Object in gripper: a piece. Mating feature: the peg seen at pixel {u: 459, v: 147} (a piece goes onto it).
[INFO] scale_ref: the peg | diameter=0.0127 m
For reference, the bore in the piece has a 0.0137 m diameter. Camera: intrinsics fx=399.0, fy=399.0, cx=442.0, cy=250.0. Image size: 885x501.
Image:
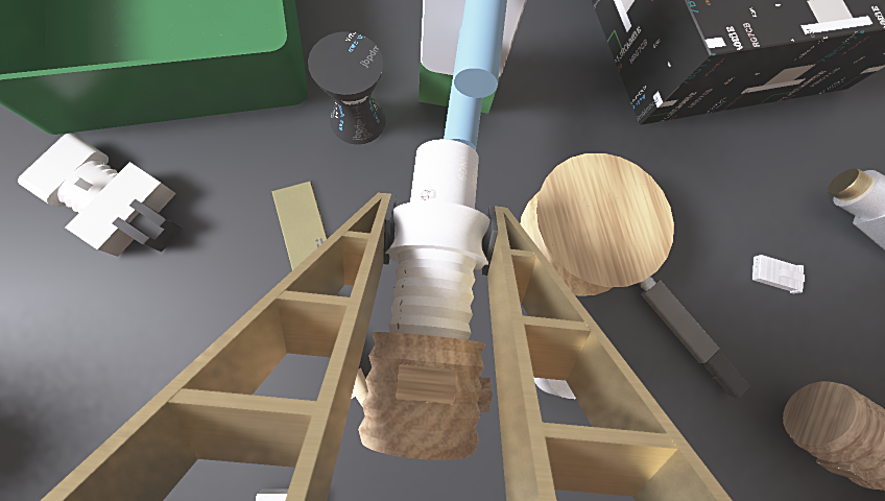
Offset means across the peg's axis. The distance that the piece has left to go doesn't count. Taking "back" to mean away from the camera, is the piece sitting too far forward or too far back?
too far forward

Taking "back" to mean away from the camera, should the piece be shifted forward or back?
back

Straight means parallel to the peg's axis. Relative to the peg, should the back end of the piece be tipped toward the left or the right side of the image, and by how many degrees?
Toward the left side, 2.1 degrees

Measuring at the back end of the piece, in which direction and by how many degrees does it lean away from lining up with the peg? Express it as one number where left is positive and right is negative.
-2.1°

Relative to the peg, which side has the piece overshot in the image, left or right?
Left
